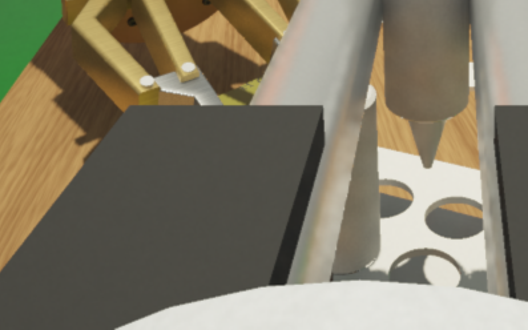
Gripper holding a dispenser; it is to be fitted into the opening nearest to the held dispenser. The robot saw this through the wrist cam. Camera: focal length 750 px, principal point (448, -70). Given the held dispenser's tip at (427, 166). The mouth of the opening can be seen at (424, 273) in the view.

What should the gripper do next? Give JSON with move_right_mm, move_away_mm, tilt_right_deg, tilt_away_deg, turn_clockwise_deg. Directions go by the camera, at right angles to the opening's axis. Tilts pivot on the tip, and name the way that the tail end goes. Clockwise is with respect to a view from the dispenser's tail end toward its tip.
{"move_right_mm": -1.0, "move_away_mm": 1.4, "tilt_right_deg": 0, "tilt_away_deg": 0, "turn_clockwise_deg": 0}
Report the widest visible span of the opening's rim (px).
72
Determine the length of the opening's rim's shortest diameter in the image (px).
53
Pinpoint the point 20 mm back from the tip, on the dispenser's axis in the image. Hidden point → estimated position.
(426, 90)
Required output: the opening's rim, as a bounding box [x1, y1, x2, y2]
[388, 247, 460, 300]
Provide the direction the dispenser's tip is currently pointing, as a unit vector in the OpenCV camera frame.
[0.00, 0.95, 0.30]
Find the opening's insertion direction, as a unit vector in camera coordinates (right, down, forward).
[0.00, 0.95, 0.30]
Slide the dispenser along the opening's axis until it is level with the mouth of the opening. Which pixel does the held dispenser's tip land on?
(428, 277)
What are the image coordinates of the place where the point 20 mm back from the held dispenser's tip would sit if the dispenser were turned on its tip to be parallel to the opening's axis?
(426, 90)
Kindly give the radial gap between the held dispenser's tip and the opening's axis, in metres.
0.002
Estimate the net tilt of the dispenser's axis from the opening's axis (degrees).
0
